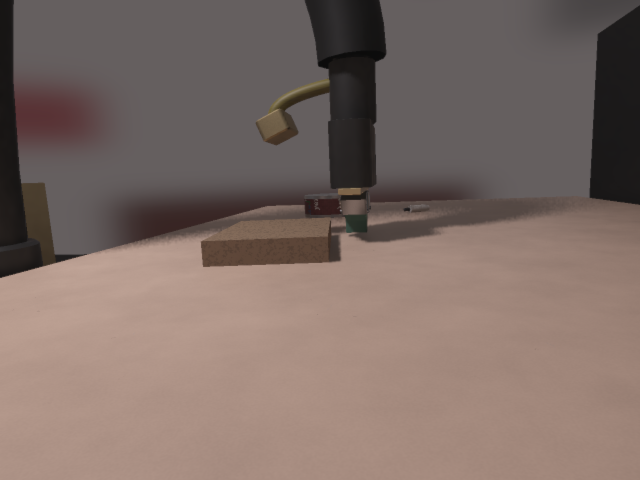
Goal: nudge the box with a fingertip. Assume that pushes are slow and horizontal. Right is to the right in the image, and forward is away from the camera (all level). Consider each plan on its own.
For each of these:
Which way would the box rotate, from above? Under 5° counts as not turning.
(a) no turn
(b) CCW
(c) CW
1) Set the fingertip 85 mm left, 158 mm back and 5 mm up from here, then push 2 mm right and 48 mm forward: a
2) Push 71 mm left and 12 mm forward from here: b
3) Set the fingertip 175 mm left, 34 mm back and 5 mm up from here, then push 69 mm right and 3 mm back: c
